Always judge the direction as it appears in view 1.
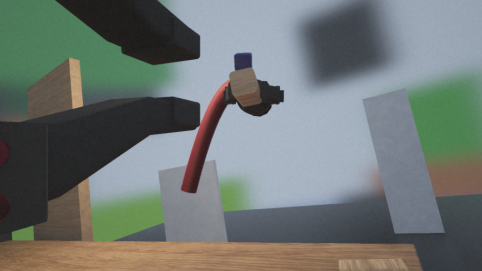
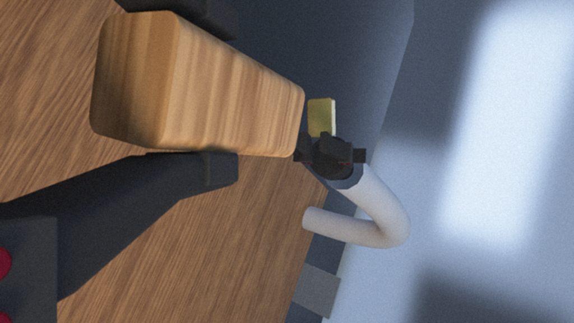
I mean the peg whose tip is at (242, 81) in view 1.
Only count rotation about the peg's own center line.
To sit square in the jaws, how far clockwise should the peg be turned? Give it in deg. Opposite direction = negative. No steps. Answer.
12
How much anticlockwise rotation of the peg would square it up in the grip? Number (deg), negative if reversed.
-12
